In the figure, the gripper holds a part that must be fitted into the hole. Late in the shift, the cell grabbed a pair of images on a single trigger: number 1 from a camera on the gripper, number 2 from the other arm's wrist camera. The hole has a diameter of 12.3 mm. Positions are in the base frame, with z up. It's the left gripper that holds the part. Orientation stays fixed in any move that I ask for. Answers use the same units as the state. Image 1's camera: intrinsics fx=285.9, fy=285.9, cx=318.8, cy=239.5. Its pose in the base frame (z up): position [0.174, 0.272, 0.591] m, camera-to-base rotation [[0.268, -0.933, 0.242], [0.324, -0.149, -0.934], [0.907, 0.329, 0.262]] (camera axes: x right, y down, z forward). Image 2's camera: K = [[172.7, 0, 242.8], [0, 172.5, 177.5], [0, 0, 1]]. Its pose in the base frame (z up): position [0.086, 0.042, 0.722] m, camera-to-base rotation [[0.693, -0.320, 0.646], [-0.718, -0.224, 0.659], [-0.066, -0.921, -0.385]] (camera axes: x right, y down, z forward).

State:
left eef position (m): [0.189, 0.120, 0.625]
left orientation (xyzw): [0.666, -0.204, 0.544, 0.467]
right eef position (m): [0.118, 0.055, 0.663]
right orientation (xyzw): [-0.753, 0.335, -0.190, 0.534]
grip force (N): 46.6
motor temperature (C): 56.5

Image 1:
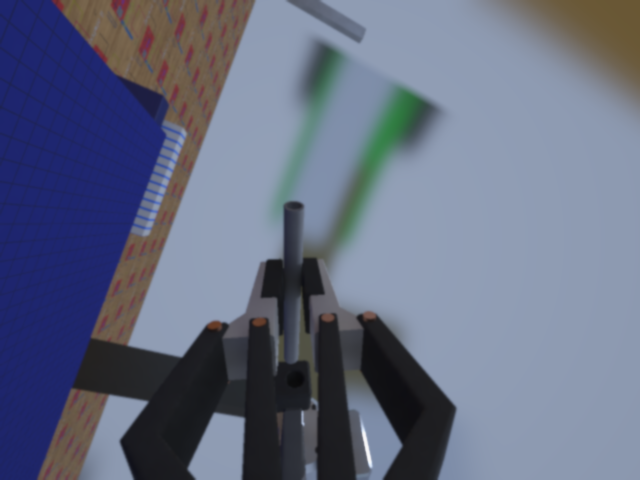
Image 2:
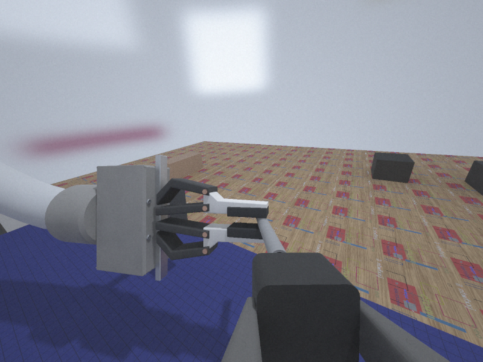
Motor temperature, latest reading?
56.5 C
